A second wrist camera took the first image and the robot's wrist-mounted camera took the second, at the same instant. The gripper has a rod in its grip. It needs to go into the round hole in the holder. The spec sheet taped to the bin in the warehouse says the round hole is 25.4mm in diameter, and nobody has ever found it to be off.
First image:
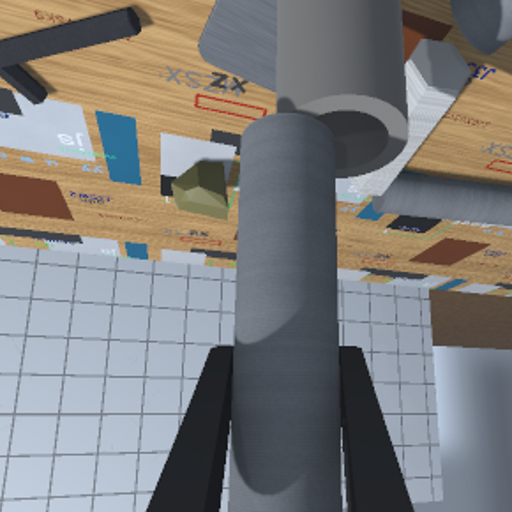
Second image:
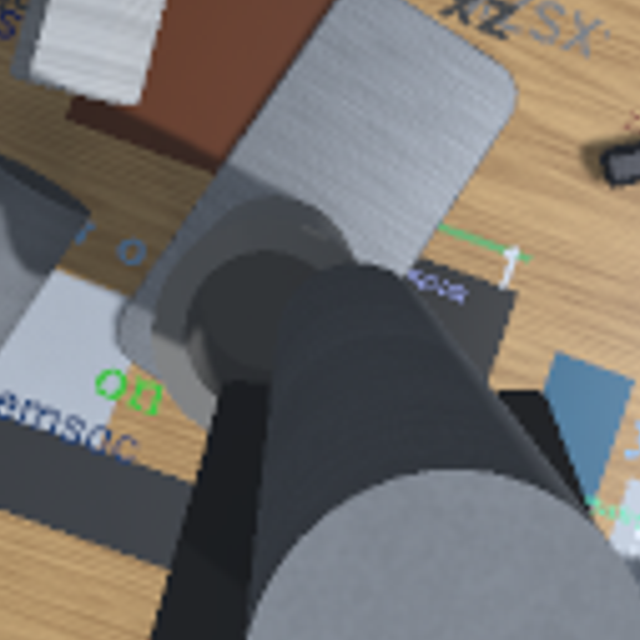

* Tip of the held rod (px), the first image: (288, 145)
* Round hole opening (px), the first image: (341, 142)
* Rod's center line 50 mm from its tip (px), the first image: (286, 328)
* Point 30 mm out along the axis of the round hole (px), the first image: (343, 246)
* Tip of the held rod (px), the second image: (356, 341)
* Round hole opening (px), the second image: (265, 331)
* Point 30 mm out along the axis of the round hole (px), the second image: (258, 367)
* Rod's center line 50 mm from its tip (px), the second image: (376, 415)
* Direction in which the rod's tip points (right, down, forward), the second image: [-0.06, 0.10, 0.99]
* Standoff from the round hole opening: 1.4 mm
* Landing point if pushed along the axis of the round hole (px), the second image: (355, 340)
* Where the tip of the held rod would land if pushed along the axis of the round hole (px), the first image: (288, 140)
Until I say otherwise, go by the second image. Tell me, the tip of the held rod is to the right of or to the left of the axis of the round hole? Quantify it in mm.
Right, 14.4 mm
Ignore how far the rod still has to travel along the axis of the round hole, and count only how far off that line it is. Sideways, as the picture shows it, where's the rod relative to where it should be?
Too far right
